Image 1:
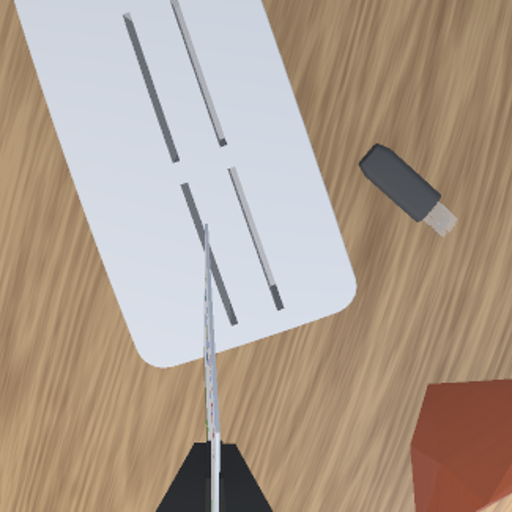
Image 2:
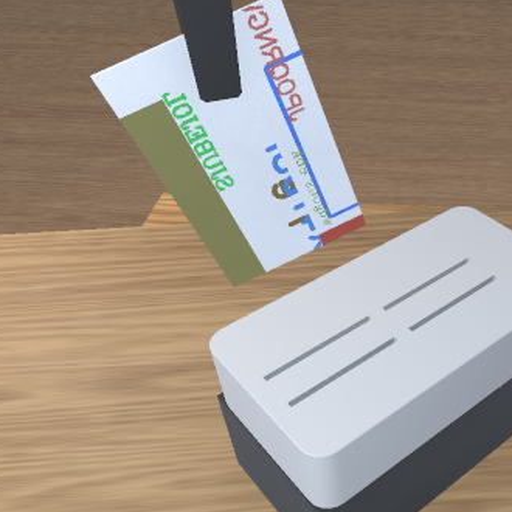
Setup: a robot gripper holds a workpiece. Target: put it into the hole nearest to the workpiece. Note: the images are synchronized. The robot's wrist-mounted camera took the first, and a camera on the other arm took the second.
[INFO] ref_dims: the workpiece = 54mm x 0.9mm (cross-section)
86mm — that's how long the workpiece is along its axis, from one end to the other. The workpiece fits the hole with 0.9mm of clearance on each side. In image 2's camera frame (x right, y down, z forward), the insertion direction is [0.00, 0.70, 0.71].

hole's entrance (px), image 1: (209, 255)
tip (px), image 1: (205, 304)
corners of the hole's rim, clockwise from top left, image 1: (180, 184), (187, 182), (238, 323), (231, 326)
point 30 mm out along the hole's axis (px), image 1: (208, 277)
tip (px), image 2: (300, 255)
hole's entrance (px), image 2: (319, 346)
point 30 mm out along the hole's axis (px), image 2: (313, 294)
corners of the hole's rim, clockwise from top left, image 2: (262, 377), (368, 315), (372, 318), (266, 381)
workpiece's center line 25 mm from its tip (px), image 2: (274, 205)
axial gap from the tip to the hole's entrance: 49.7 mm
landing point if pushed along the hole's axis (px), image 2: (312, 347)
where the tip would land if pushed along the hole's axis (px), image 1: (207, 264)
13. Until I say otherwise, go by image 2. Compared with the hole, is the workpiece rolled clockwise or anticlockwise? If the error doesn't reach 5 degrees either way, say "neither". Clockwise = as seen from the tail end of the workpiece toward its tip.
clockwise
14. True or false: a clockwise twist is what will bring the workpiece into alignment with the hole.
False
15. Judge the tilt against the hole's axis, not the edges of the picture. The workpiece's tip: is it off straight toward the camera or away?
Away, by 5°.
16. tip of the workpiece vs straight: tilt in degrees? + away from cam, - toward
+5°
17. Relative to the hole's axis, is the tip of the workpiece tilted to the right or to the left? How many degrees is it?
15 degrees right
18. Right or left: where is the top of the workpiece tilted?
left
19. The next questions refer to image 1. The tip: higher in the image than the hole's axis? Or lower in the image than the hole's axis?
lower
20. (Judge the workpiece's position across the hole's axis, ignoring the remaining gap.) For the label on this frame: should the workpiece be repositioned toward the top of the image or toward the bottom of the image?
Top
